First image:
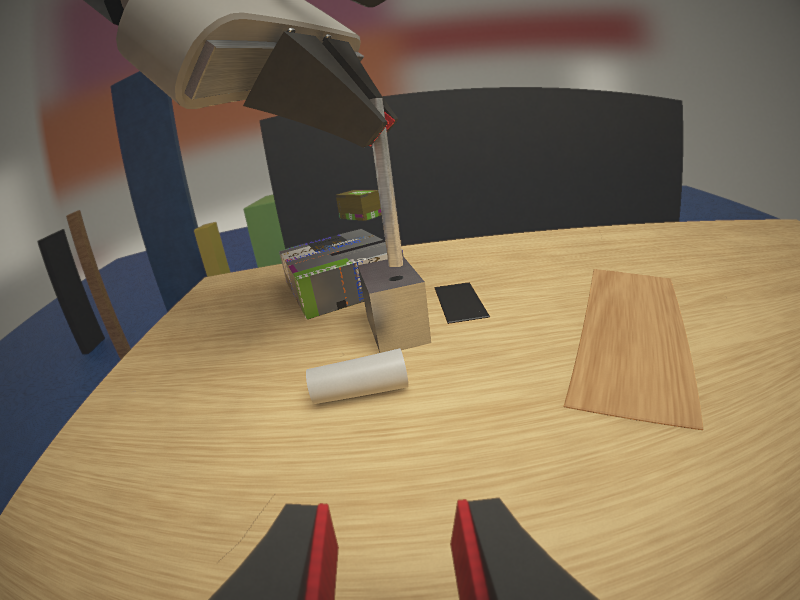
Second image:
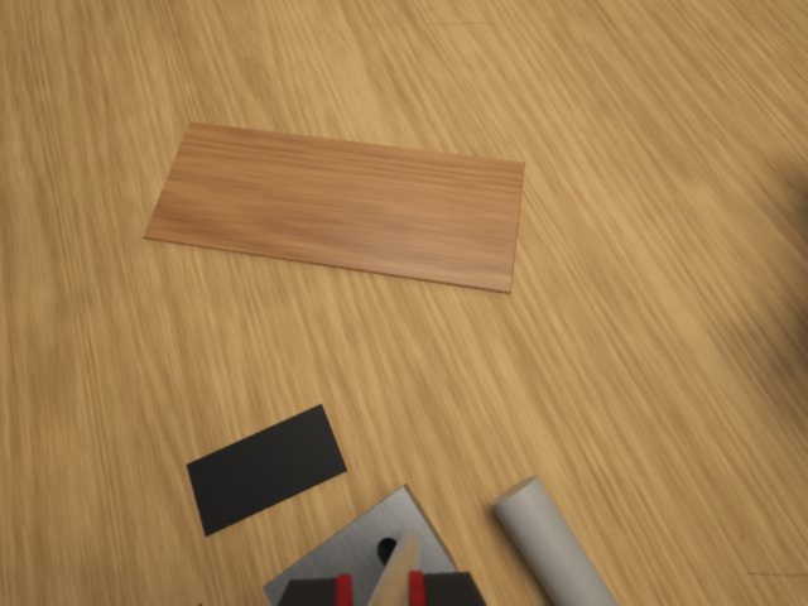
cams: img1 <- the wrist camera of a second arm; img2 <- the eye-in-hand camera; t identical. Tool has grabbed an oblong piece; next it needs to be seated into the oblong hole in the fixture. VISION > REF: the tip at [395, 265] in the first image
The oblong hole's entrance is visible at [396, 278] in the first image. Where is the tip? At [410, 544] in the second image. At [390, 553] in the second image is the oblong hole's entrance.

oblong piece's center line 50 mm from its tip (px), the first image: [382, 164]
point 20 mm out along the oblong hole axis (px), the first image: [390, 241]
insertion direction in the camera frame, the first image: [0.12, 0.89, 0.44]
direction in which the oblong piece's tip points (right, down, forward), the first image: [0.12, 0.90, 0.42]
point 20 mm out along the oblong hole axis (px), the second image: [385, 568]
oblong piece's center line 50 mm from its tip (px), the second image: [395, 596]
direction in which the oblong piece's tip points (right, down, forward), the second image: [0.08, 0.33, 0.94]
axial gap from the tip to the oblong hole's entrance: 10 mm
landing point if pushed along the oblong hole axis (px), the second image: [411, 539]
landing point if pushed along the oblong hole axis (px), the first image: [398, 282]
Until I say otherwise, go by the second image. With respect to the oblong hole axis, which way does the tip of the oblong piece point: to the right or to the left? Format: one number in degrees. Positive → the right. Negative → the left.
+2
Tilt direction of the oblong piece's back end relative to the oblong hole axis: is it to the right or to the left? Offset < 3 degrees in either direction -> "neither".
neither
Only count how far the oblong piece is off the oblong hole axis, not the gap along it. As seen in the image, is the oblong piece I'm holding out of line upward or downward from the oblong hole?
upward
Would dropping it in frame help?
Yes
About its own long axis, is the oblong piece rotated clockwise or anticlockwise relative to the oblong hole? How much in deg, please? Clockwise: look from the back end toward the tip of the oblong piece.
clockwise, 32 degrees
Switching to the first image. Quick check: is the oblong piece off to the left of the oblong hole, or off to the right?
It's off to the right.
